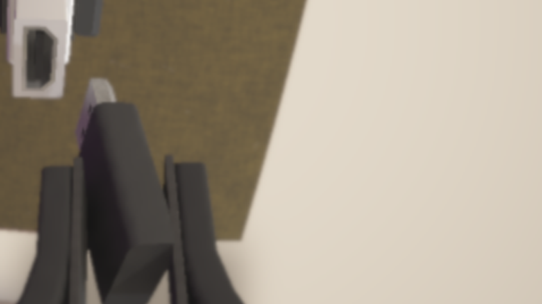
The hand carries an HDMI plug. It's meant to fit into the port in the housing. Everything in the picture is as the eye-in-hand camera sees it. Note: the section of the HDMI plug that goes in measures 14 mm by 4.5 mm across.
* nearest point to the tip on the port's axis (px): (39, 73)
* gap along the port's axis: 4 mm
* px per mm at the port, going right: 5.5
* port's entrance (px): (39, 60)
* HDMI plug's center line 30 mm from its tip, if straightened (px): (108, 240)
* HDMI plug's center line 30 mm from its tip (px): (127, 238)
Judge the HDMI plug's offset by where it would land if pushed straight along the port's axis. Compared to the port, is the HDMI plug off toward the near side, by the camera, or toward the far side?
Toward the far side, 9 mm.
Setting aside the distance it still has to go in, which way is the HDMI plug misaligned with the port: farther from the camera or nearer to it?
Farther
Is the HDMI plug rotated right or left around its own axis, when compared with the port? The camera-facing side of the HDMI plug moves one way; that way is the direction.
right
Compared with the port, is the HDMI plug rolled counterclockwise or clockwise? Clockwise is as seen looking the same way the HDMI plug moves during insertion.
clockwise
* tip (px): (94, 105)
